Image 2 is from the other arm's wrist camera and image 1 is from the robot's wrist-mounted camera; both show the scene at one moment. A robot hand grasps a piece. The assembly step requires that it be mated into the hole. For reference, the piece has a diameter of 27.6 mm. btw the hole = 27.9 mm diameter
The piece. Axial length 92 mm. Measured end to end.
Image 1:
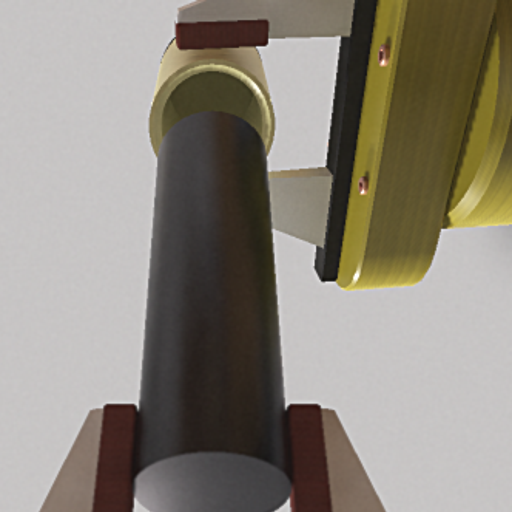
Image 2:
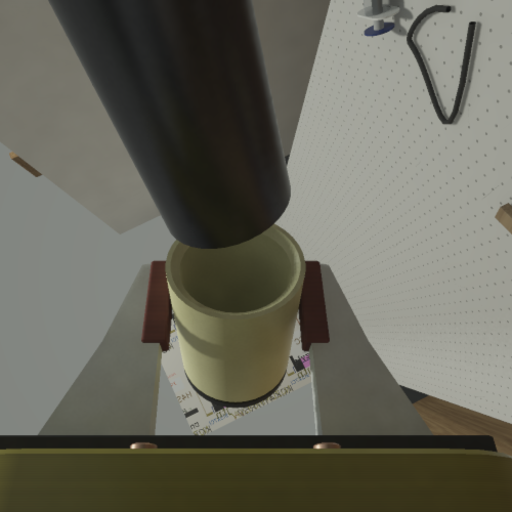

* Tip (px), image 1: (212, 162)
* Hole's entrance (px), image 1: (211, 129)
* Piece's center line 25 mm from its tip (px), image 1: (212, 229)
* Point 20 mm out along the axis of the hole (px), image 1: (212, 156)
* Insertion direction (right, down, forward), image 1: [0.01, -0.67, 0.75]
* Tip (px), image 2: (226, 201)
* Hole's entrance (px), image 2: (235, 261)
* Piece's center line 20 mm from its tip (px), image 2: (196, 116)
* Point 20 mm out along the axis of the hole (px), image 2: (235, 198)
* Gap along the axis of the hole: 19.2 mm
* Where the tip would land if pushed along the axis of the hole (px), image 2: (227, 261)
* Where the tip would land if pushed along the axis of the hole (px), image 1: (211, 136)

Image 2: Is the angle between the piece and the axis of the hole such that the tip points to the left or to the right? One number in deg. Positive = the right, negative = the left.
15

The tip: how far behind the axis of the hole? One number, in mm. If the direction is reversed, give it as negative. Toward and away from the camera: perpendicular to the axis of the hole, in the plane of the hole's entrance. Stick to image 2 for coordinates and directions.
0.0

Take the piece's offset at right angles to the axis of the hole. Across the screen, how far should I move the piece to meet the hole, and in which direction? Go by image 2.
1.9 mm to the right

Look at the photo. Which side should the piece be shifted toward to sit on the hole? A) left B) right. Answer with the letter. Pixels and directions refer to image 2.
B

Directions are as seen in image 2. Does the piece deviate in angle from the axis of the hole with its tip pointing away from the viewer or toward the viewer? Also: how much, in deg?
1° toward

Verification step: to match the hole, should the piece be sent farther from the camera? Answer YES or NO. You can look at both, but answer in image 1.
NO

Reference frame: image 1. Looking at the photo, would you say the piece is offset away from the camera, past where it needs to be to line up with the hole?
Yes

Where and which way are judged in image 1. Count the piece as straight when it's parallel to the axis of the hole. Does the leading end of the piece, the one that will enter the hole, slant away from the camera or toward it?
toward

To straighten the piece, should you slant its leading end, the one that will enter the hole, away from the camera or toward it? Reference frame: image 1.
away
